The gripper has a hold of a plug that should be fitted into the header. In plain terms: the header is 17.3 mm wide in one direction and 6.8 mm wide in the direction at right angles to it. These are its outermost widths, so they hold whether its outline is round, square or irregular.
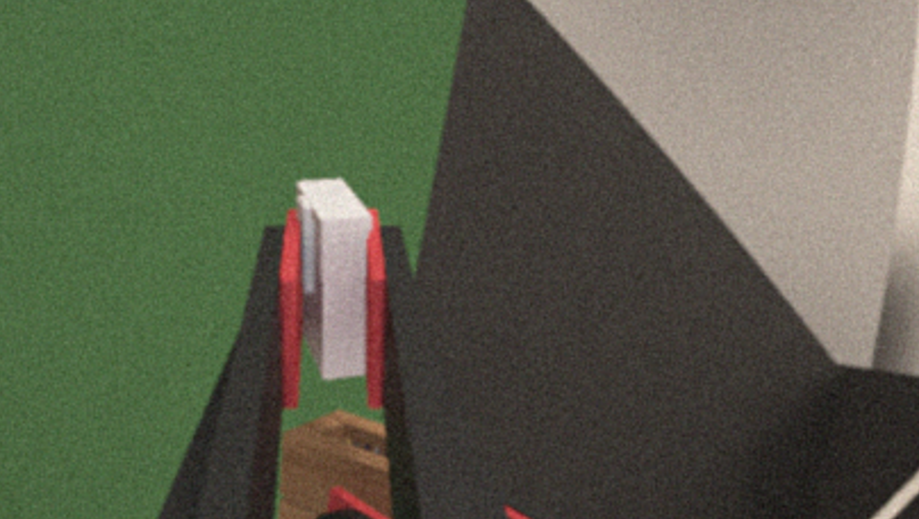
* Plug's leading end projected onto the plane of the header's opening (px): (326, 441)
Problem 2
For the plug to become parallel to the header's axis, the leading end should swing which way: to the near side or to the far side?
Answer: Near side
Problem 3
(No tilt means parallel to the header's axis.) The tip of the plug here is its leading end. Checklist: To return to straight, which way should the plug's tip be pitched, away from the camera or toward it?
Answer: The tip should be pitched 8° toward the camera.
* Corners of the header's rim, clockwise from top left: (318, 433), (343, 422), (431, 452), (407, 465)
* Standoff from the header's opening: 15 mm
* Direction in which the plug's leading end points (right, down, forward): [0.00, 0.94, 0.35]
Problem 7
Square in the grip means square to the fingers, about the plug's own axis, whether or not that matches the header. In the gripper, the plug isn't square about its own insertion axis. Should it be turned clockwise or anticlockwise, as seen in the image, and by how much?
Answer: clockwise, 12°
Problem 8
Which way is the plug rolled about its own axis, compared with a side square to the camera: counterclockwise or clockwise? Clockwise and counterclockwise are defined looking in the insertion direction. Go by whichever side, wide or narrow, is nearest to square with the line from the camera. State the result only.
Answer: Counterclockwise
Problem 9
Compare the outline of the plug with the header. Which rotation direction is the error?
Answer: Clockwise
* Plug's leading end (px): (332, 352)
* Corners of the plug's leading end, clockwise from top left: (301, 331), (340, 328), (366, 375), (323, 380)
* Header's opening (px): (374, 443)
